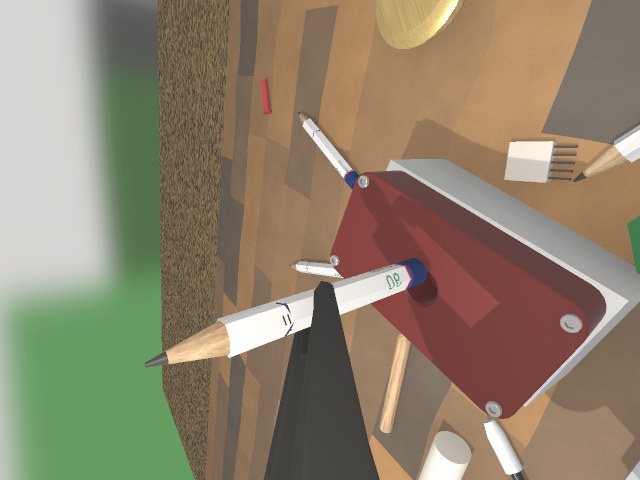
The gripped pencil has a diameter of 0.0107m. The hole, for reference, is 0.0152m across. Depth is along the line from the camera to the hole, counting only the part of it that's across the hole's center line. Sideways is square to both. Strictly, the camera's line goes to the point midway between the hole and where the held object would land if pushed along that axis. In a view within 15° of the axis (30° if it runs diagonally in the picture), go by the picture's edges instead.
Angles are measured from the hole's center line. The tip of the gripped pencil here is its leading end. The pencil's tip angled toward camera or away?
toward

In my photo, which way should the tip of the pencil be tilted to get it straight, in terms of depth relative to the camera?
Away from the camera

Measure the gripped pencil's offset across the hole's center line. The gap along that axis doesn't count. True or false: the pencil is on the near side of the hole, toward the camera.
True

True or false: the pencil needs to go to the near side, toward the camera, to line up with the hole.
False

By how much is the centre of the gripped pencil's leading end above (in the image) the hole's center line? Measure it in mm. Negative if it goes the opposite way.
6.4

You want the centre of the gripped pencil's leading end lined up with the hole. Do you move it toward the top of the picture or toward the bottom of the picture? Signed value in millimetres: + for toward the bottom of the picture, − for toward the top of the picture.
6.4

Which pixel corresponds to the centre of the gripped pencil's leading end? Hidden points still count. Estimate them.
(417, 270)

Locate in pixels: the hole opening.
(419, 286)

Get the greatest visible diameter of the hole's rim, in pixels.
38 px

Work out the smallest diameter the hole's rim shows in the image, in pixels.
29 px

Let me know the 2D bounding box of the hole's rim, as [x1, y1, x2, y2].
[404, 268, 436, 304]

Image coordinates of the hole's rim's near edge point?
(434, 281)

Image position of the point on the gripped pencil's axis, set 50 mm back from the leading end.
(319, 304)

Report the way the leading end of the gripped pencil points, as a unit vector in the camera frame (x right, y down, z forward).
[0.79, -0.17, 0.59]

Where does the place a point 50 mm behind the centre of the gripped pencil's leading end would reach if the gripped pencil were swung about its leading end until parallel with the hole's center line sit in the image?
(325, 304)

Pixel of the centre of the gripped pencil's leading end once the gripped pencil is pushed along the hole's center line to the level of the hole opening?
(421, 269)

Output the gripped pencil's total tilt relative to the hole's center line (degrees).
3.6°
